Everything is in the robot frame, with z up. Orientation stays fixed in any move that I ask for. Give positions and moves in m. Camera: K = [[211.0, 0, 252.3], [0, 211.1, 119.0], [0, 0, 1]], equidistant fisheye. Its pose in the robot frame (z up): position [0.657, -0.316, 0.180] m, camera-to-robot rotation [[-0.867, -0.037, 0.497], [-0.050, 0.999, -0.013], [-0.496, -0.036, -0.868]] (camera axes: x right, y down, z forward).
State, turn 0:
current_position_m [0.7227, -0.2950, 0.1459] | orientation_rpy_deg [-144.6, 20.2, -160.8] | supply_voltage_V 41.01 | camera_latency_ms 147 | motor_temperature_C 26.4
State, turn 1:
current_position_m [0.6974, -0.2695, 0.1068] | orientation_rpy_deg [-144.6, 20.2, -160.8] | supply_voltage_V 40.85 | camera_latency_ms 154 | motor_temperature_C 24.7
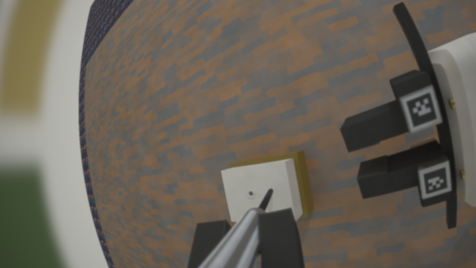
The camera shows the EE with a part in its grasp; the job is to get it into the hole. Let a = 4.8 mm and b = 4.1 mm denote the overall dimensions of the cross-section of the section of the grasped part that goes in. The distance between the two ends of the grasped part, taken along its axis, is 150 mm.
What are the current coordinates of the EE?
[0.6974, -0.2695, 0.1068]

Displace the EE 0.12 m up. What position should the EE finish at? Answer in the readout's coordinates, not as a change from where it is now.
[0.6974, -0.2695, 0.2268]

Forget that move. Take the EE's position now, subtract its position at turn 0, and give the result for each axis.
[-0.0253, 0.0255, -0.0391]
